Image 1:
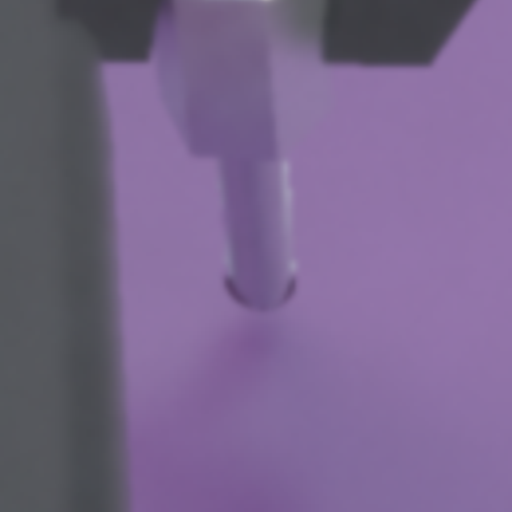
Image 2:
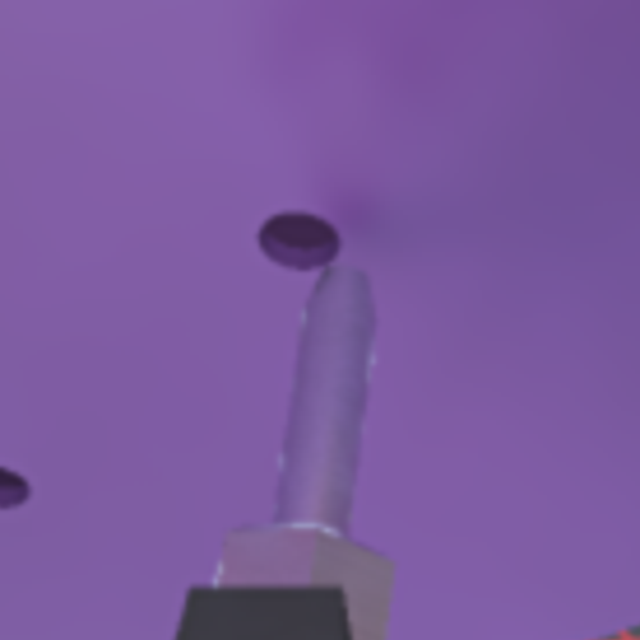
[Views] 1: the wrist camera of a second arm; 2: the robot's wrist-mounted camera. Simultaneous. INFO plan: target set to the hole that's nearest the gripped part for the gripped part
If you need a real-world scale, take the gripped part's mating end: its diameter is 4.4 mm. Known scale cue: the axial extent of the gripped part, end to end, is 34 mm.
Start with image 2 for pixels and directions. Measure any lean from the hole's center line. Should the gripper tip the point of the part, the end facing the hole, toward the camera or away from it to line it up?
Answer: Away from it
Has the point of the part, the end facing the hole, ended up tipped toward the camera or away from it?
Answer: Toward the camera
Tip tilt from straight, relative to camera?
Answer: 11° toward the camera.
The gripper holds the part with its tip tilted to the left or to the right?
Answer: The tip is tilted to the right.
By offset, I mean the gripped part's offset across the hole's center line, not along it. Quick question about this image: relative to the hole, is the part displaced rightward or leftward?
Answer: It's displaced rightward.
